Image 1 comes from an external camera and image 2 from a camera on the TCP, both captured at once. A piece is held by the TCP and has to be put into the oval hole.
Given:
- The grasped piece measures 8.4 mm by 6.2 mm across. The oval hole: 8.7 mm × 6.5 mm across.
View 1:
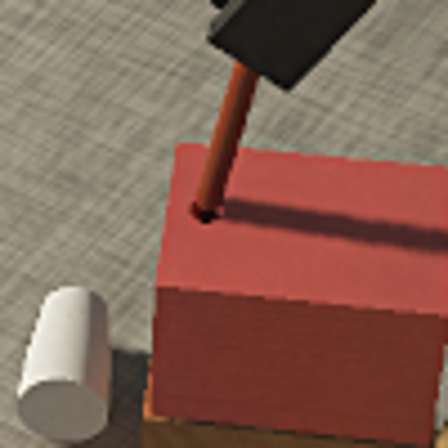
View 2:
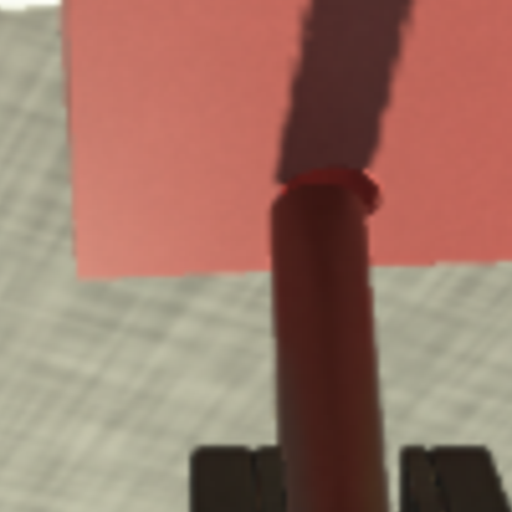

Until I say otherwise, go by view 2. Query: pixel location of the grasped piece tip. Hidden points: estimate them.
(317, 213)
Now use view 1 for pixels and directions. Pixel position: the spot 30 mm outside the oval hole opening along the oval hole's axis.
(213, 107)
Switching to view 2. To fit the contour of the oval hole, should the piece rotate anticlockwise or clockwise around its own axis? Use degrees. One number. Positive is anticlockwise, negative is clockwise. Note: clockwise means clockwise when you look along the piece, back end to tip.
-1
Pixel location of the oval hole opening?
(329, 198)
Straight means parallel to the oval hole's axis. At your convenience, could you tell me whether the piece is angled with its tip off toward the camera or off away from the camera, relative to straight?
Away
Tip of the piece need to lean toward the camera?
Yes
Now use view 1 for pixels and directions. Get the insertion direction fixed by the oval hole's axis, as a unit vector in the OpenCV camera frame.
[0.03, 0.76, 0.65]
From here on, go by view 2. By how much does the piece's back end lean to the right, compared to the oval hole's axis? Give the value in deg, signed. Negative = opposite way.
-3
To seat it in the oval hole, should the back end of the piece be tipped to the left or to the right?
right
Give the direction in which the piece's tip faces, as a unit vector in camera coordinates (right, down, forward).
[0.00, -0.72, 0.70]
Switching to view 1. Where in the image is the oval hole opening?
(207, 209)
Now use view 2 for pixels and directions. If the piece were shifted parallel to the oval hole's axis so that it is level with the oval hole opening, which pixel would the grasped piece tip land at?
(315, 199)
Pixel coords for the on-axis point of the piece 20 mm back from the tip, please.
(326, 362)
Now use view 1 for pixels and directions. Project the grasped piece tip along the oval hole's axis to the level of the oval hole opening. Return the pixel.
(207, 205)
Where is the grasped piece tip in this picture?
(208, 199)
